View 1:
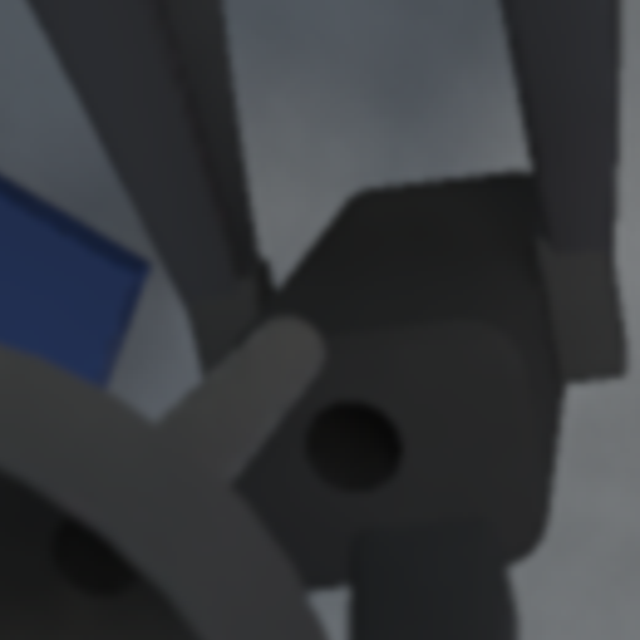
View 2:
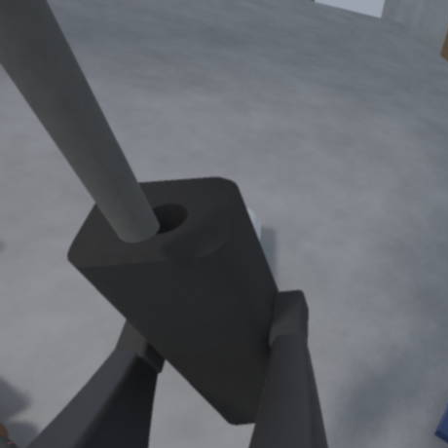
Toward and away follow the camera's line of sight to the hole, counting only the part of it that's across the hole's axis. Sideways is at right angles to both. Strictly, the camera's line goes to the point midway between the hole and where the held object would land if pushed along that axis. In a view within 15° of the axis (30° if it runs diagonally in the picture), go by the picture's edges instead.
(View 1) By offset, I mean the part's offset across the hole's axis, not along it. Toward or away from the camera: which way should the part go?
Away from the camera
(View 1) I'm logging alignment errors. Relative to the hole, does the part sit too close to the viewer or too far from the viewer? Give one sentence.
It sits too close to the viewer.
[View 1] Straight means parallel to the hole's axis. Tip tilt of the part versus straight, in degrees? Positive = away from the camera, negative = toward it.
-3°
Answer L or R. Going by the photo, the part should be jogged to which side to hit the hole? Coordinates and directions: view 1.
R
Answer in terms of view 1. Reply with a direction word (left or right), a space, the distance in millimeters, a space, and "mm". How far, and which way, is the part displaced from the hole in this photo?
left 8.7 mm
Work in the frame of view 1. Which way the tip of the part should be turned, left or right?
It should be turned to the left.
